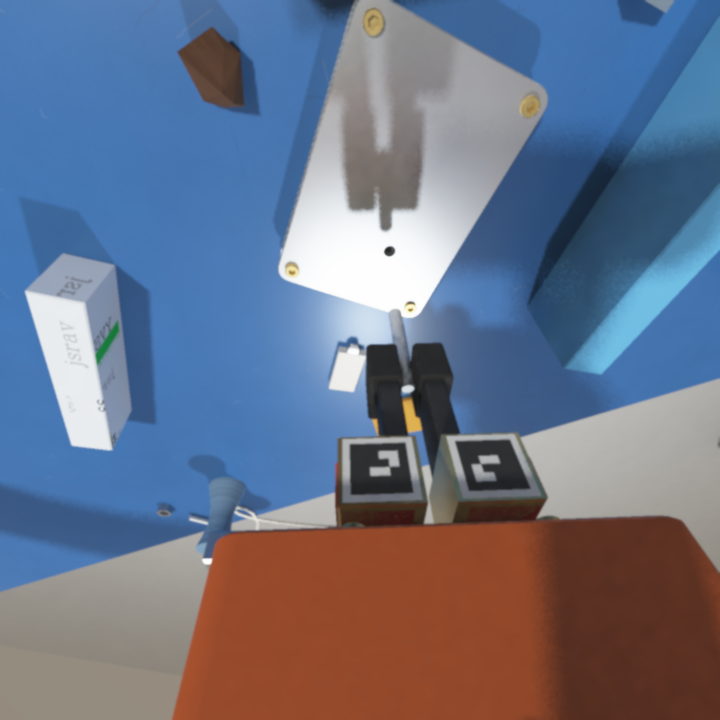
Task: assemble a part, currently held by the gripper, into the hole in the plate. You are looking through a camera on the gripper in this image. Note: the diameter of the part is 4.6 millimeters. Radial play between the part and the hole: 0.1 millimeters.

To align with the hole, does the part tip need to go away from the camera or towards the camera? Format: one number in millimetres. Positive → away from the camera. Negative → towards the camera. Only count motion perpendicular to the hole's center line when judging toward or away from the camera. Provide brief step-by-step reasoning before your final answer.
Tip at [394, 311], hole at [389, 251]
Gap along the axis ≈ 23.9 mm
Pushed straight in, it lands at [387, 275]
Its miss has a component of 22.6 px away from the camera
Scale that way ≈ 2.32 px/mm
Offset = 22.6 / 2.32 = 9.7 mm
Final answer: -9.7
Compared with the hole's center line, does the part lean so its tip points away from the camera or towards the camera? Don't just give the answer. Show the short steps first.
If it were straight, the part would be seen about 37° from end-on
It's seen about 45° from end-on
Its rear end leans 45 - 37 = 8° away from the camera, so its tip points towards the camera
Final answer: Towards
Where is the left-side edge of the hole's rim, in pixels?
[383, 252]
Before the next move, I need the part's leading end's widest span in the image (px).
11 px
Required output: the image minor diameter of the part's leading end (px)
7 px
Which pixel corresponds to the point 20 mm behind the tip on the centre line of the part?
[402, 356]
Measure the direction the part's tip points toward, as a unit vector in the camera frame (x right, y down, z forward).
[-0.06, -0.78, 0.62]
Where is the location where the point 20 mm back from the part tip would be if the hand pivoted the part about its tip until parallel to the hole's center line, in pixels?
[401, 350]
